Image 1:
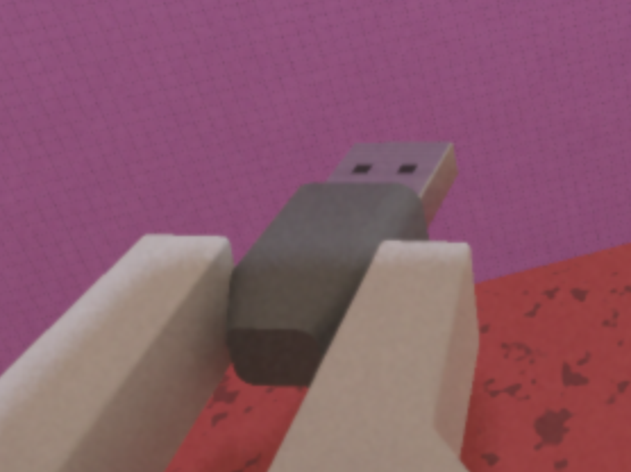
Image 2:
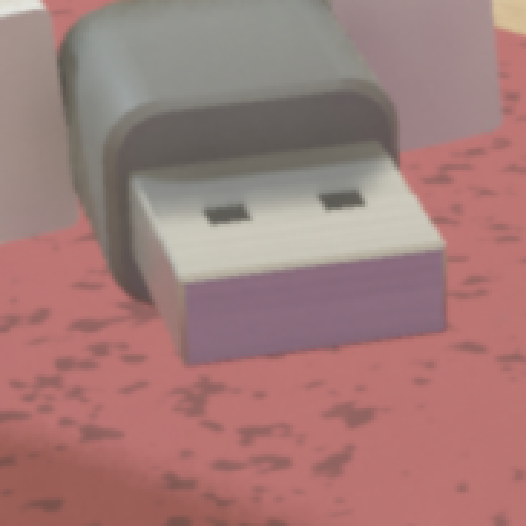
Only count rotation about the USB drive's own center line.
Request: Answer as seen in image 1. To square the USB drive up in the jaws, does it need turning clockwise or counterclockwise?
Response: Clockwise
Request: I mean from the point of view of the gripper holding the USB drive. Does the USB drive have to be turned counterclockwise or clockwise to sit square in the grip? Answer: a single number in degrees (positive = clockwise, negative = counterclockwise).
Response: 4
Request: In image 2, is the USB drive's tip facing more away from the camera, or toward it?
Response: Toward
